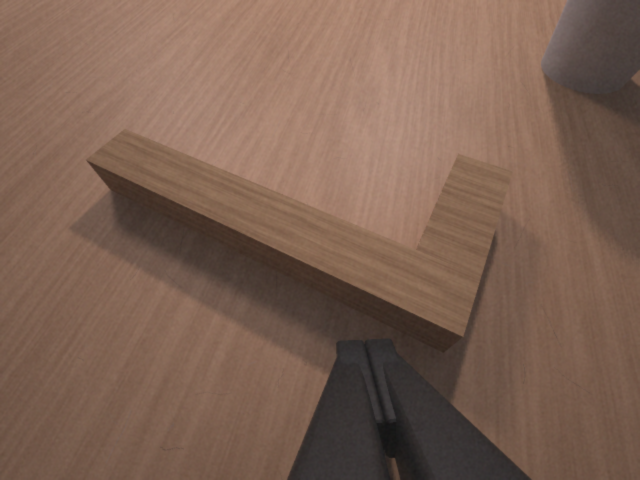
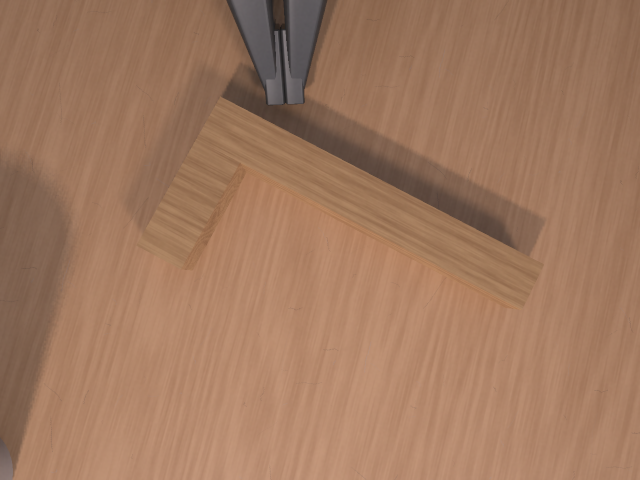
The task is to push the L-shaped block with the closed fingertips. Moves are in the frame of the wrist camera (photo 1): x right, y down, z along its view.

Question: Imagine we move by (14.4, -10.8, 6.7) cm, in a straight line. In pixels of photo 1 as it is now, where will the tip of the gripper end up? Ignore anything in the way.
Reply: (613, 110)

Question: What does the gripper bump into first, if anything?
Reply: The L-shaped block
